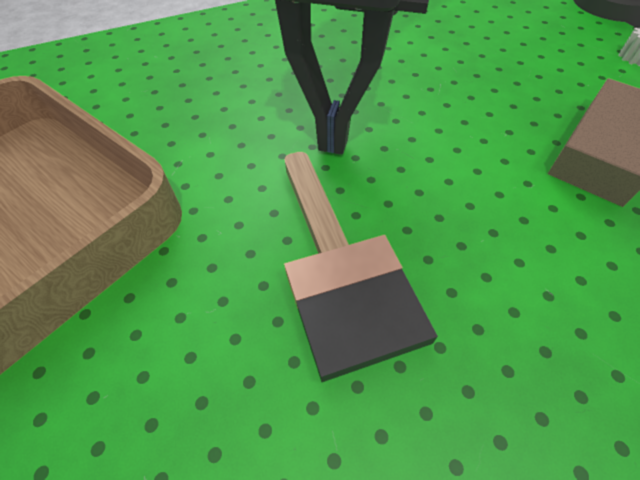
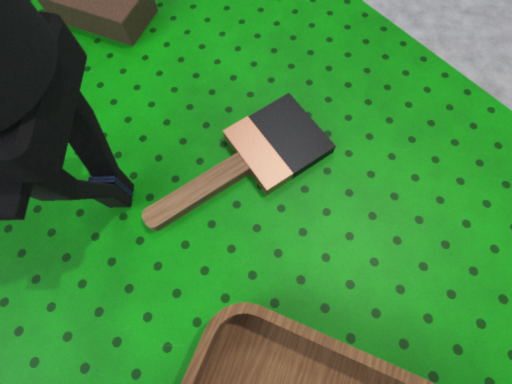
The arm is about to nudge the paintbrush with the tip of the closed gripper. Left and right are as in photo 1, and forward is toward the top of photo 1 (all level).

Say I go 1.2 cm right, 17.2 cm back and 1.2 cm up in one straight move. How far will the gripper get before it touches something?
About 4.6 cm
